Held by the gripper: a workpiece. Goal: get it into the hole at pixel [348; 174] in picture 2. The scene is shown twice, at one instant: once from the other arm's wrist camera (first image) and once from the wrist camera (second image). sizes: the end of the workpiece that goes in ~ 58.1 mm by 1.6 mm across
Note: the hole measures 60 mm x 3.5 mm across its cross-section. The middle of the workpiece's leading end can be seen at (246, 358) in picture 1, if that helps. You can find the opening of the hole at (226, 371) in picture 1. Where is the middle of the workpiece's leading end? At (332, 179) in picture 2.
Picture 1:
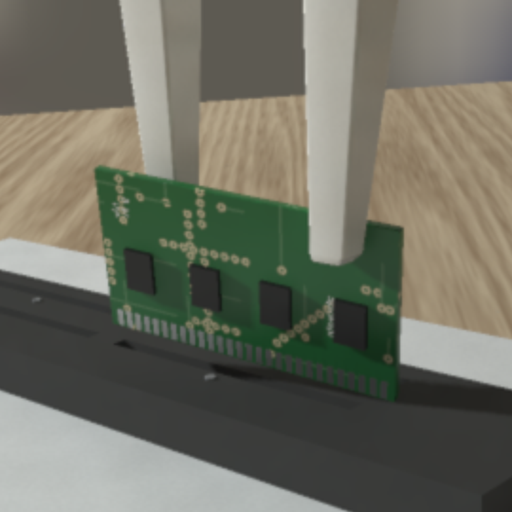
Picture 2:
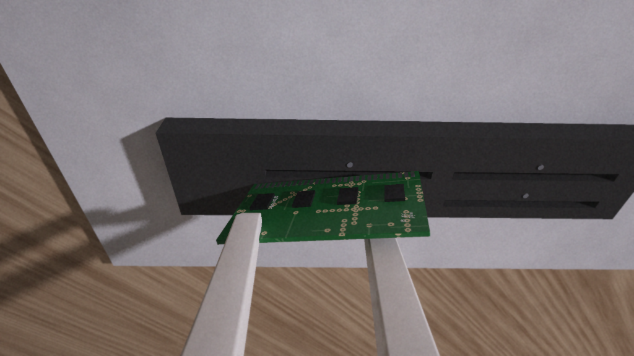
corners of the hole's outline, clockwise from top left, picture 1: (112, 344), (124, 339), (363, 403), (350, 409)
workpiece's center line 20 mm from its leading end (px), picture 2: (323, 210)
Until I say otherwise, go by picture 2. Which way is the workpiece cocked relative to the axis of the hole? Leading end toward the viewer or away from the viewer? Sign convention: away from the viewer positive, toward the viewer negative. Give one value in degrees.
+12
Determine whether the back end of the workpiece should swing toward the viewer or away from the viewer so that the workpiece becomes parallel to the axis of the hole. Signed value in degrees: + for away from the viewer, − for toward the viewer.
+12
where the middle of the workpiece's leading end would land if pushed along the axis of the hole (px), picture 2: (332, 172)
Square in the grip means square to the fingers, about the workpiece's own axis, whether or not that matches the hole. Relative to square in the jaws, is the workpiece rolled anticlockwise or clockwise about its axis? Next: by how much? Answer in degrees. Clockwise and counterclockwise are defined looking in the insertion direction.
anticlockwise, 11 degrees
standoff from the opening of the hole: 4.0 mm
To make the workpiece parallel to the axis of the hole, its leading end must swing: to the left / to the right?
left
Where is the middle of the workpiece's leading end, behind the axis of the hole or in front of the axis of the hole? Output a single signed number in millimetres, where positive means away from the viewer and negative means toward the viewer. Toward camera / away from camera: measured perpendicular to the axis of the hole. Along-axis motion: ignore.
-1.7
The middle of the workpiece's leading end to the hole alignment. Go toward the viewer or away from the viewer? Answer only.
away
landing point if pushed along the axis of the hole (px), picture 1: (247, 379)
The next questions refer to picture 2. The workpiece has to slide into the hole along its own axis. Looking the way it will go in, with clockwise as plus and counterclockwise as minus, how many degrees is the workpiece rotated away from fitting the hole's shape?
-12°
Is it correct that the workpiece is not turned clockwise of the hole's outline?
Yes
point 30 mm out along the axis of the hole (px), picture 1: (218, 215)
